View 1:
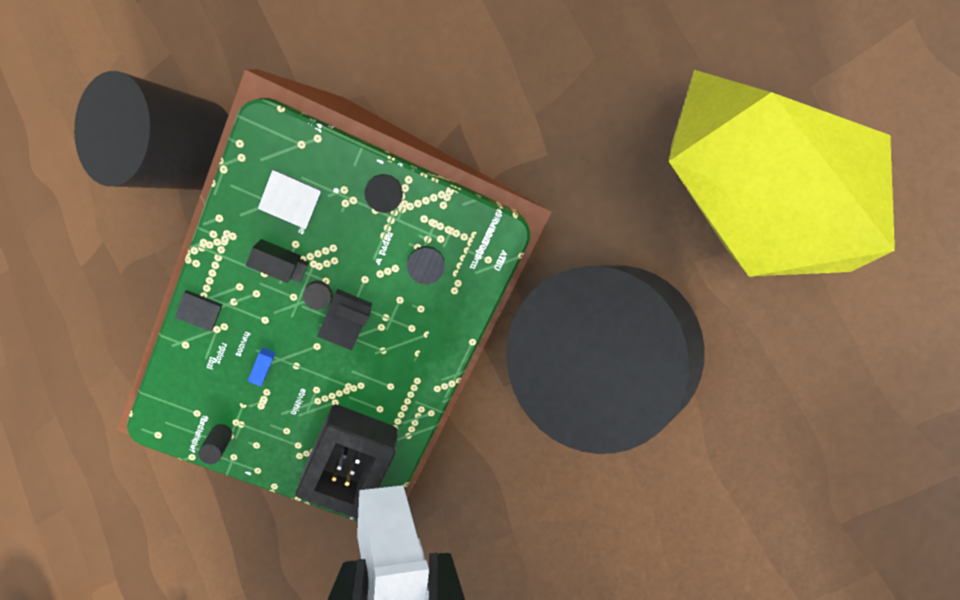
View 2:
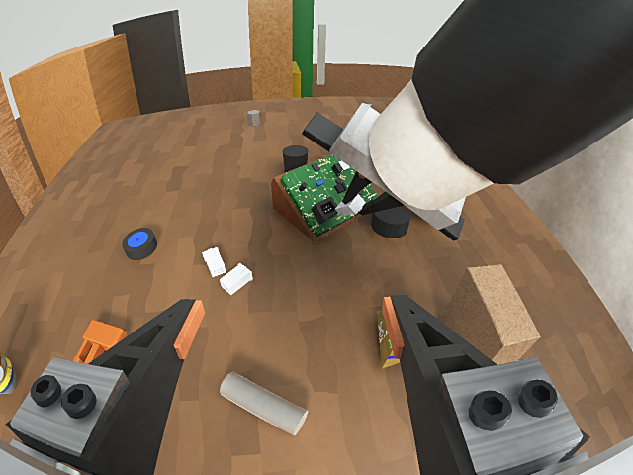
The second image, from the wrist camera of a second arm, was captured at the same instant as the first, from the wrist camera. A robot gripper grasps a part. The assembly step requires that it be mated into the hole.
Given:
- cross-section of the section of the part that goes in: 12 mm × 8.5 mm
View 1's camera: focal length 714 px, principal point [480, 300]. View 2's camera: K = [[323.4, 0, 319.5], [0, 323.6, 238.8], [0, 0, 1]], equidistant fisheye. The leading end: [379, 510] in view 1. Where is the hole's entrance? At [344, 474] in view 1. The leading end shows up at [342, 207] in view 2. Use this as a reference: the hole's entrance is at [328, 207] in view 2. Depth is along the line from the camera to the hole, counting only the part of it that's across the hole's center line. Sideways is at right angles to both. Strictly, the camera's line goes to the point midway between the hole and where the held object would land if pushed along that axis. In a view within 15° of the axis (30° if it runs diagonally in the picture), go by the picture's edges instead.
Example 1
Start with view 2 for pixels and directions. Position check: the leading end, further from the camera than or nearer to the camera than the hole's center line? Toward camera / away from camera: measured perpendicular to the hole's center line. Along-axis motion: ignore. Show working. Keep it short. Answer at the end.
View 2: leading end at [342, 207], hole at [328, 207]
View 1: leading end at [379, 510], hole at [344, 474]
Let g be the gap along the axis, d the offset away from view 2's camera, and s the offset downward in view 2
s ≈ 8.3 mm
In view 2 it looks 8.1 mm out along the axis: 0.57 g + 0.82 d - 0.02 s = 8.1
In view 1 it looks 5.5 mm out along the axis: 0.54 g - 0.84 d - 0.04 s = 5.5
Solving: g = 12.7 mm, d = 1.2 mm
So: Further
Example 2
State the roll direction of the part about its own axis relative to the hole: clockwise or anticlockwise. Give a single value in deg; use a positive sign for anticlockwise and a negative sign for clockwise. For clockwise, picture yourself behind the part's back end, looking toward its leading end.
20
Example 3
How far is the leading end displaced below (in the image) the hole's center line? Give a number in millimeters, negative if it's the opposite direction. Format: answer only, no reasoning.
8.3
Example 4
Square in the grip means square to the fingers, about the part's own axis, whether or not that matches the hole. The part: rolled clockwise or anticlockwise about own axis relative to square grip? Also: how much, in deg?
Clockwise, 10°
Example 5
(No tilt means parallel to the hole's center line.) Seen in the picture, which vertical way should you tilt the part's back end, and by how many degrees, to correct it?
Up, 15°
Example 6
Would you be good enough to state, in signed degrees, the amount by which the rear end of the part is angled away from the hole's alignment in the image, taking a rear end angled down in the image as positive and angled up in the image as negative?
+15°
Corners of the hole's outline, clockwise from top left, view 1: [335, 442], [376, 457], [353, 504], [313, 490]
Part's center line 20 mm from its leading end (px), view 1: [398, 591]
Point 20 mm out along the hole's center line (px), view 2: [338, 197]
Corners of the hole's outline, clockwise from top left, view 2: [319, 206], [330, 200], [336, 209], [325, 215]
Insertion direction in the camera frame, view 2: [-0.38, 0.32, 0.87]
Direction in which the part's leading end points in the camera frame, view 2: [-0.46, 0.05, 0.89]
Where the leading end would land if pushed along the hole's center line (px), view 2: [335, 213]
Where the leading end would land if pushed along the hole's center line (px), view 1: [384, 474]
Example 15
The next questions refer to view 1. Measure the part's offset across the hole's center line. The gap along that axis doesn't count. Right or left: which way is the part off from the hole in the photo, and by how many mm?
Right, 8.3 mm
